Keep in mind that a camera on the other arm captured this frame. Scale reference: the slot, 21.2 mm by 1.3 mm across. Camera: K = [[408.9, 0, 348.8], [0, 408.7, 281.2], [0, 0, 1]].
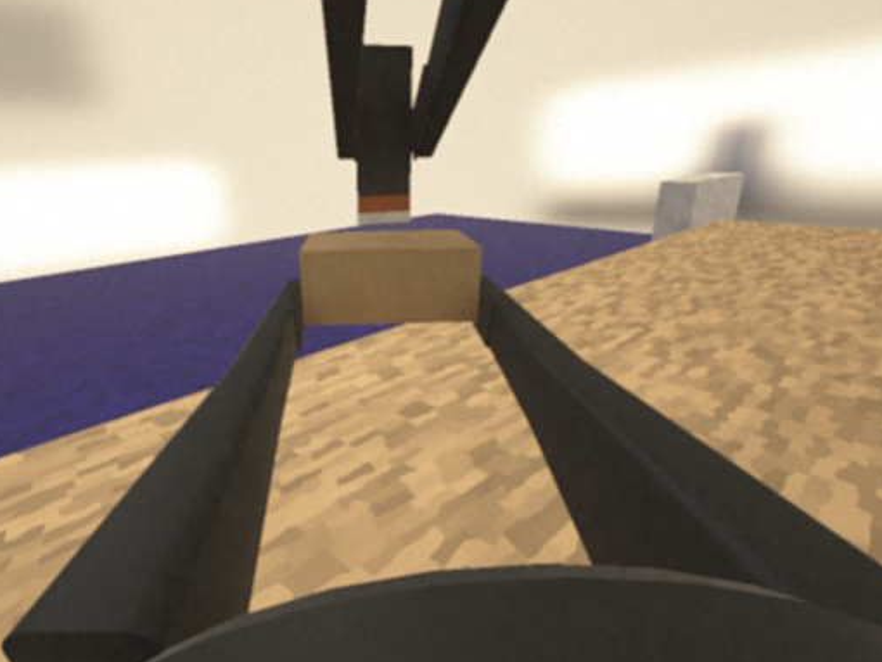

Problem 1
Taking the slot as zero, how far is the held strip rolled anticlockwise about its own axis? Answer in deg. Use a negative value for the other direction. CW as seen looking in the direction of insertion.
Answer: 13.2
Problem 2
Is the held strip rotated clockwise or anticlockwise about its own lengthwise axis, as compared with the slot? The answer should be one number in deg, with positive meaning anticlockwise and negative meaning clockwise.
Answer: 13.2
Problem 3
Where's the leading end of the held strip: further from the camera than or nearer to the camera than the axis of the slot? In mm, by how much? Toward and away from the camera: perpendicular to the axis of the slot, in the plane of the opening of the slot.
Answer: Hard to tell from this view: probably between 2.0 mm nearer and 13.0 mm further. I'd look again from closer, or from another side.
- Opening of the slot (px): (385, 238)
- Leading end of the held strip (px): (384, 222)
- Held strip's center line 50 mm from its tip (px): (383, 76)
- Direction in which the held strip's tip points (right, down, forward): [0.03, 0.96, 0.28]
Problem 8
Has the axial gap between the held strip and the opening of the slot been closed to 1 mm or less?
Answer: No
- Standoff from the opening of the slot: 5.3 mm
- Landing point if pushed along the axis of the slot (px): (384, 236)
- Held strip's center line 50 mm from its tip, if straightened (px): (384, 76)
